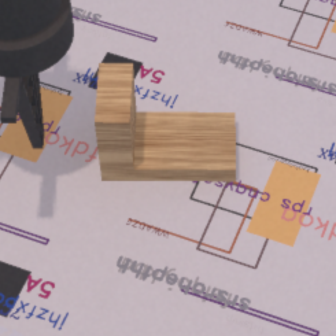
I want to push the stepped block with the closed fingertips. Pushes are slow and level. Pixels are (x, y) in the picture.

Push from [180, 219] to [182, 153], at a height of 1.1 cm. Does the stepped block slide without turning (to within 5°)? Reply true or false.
false
